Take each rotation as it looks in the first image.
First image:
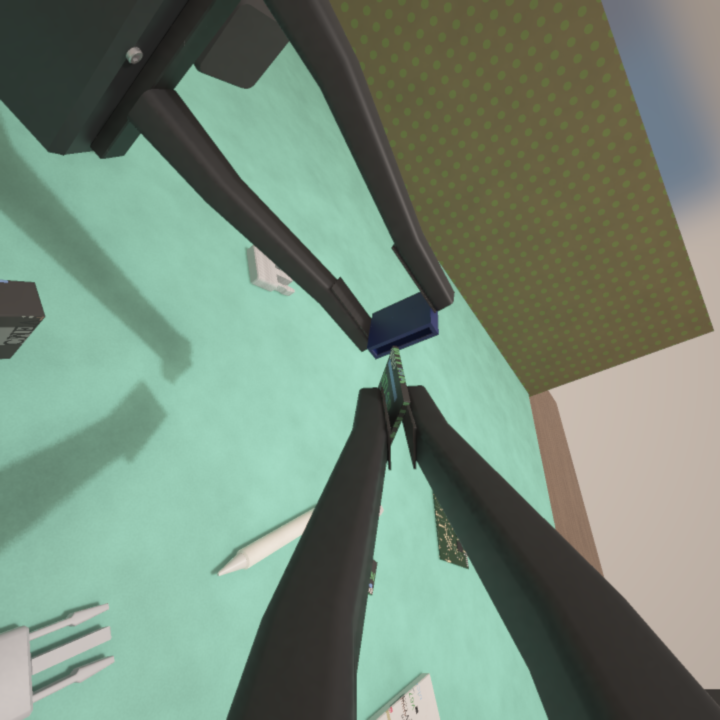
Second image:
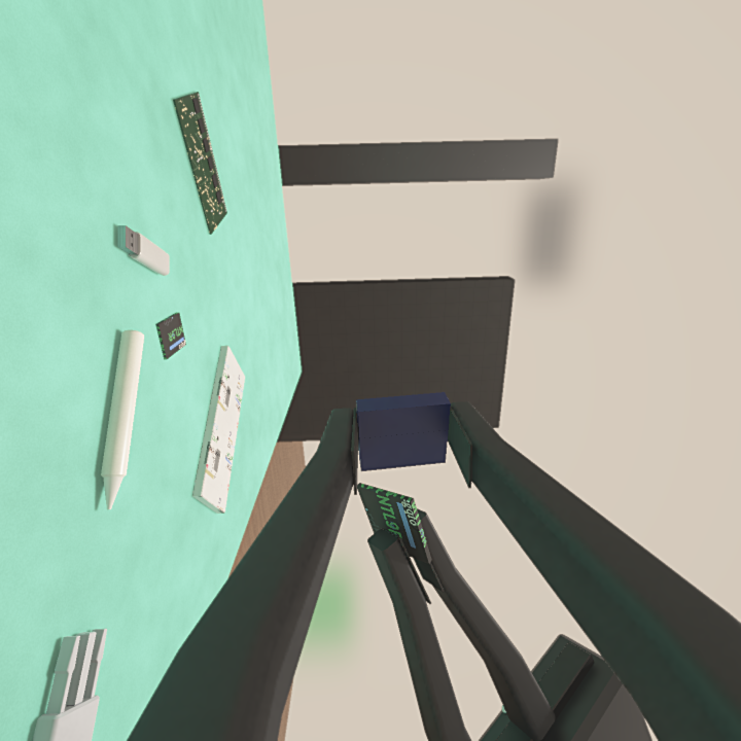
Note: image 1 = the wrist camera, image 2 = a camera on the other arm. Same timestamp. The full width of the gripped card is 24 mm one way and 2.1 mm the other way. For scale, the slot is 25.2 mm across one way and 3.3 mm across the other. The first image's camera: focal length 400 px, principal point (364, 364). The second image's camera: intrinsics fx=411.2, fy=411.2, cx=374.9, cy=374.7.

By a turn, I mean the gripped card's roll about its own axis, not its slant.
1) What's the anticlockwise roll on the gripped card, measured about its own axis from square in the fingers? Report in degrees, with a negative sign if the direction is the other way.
-18

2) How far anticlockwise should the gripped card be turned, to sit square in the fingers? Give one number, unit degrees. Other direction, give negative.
18

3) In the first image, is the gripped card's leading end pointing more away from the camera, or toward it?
Away
